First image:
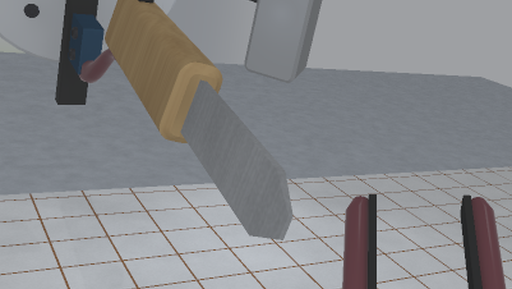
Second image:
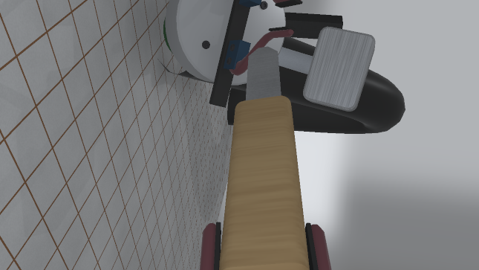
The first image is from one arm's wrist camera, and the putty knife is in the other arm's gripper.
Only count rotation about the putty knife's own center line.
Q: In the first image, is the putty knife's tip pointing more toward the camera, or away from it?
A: Toward

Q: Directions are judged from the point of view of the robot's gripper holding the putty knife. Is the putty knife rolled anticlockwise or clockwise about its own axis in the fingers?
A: Anticlockwise

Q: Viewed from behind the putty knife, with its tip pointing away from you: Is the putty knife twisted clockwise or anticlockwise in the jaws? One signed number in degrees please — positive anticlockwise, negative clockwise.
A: 11.7

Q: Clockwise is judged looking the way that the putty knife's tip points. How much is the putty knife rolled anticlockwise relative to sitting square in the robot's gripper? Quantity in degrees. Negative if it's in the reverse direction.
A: 11.7

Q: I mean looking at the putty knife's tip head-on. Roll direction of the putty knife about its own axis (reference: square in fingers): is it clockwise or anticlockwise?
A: Clockwise
